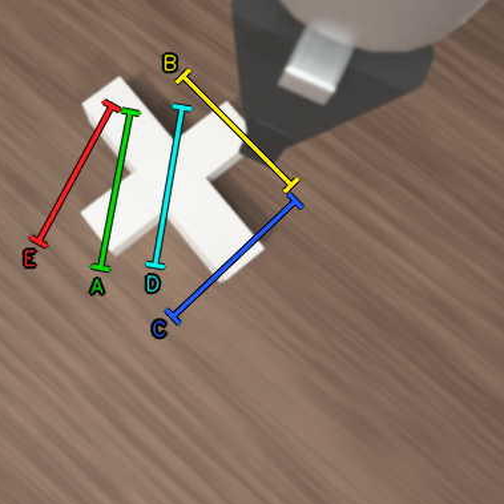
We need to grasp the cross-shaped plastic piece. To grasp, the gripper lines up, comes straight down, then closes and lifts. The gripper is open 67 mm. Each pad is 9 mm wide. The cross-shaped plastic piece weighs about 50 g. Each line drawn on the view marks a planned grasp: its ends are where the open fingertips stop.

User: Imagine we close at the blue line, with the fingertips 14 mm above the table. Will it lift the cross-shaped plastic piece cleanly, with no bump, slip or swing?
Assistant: Yes
